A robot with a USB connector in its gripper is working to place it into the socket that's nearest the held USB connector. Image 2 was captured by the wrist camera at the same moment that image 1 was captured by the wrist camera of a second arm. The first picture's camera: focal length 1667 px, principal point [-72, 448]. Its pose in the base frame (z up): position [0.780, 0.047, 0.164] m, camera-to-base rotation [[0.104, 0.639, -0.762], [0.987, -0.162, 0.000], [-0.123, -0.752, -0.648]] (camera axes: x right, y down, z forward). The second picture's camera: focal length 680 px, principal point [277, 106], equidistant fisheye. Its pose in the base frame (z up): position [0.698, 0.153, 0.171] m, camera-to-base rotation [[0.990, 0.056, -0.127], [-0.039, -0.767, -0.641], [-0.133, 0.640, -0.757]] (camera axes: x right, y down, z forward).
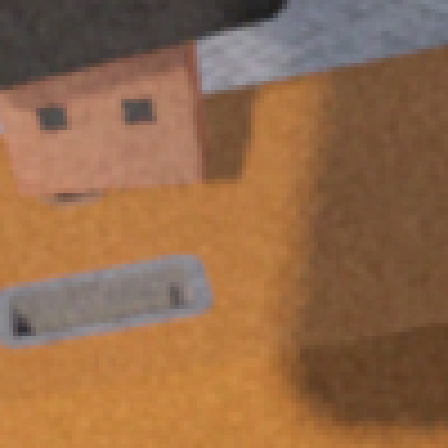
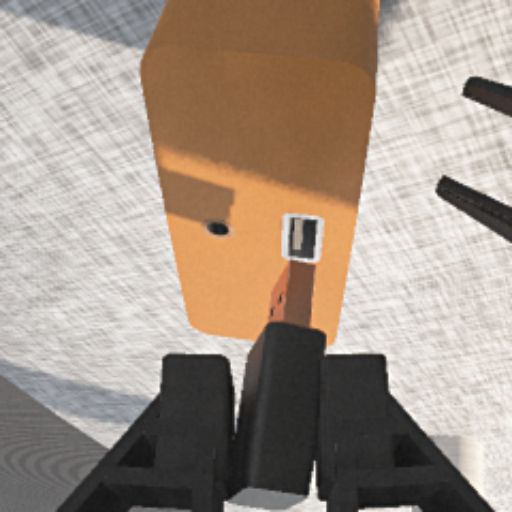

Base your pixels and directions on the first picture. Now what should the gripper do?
Twist the USB connector 14° counterclockwise, as seen from its rear end. Move the USB connector 2.1 mm left and 0.6 mm closer to the camera. Then push it straight in.
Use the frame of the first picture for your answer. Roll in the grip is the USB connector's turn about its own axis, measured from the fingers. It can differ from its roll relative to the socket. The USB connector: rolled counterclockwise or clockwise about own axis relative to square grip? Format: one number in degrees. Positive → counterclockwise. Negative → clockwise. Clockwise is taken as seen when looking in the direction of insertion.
-14
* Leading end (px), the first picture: [113, 171]
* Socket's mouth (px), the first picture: [100, 301]
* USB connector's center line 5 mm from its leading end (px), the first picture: [101, 104]
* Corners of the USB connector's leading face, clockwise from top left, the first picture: [27, 158], [210, 144], [205, 184], [17, 198]
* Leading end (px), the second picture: [293, 278]
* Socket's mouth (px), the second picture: [302, 238]
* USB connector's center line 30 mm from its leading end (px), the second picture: [271, 453]
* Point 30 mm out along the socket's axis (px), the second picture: [279, 397]
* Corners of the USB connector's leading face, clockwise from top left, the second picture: [289, 258], [317, 264], [296, 296], [271, 291]
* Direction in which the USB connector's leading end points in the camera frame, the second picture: [0.11, -0.71, 0.69]
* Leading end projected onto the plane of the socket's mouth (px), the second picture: [299, 231]
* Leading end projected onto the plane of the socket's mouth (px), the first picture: [130, 291]
